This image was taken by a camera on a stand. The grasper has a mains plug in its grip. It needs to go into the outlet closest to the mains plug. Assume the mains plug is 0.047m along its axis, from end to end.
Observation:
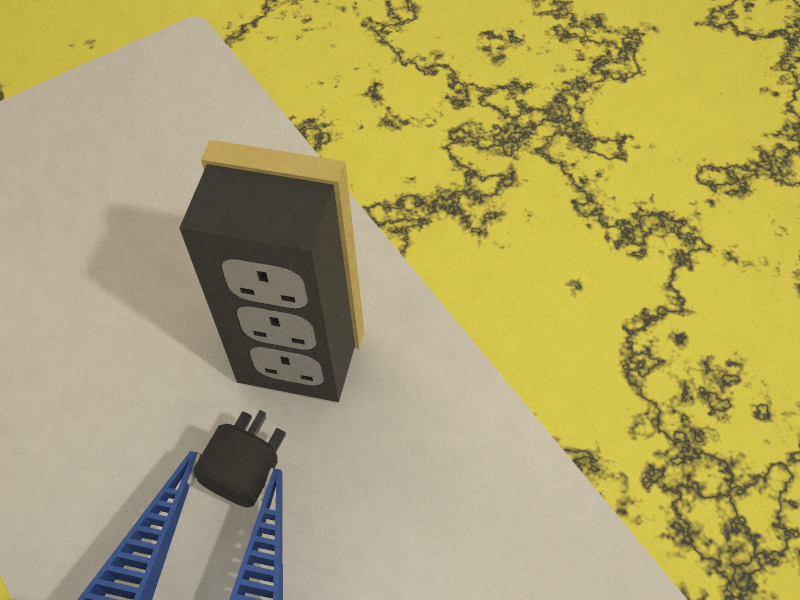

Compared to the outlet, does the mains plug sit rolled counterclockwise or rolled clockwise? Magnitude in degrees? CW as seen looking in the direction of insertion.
9 degrees clockwise

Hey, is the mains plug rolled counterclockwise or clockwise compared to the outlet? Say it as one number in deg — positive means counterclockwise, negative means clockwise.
-9

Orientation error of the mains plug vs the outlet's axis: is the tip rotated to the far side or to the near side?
near side

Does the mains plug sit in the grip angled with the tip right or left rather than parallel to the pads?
right

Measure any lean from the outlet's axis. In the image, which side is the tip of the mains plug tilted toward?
Right

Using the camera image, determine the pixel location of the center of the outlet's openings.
(286, 367)

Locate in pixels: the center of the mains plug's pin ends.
(263, 417)

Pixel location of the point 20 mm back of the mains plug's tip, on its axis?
(246, 448)

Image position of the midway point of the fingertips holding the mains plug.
(236, 462)

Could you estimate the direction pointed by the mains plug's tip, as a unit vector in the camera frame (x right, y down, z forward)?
[0.43, -0.81, 0.41]

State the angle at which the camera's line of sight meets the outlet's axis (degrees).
65

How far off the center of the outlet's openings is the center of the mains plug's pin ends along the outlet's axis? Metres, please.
0.0339 m

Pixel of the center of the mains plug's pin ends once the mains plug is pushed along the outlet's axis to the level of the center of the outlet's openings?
(280, 365)

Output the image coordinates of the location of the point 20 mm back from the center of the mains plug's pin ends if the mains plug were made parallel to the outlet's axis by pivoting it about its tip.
(253, 449)
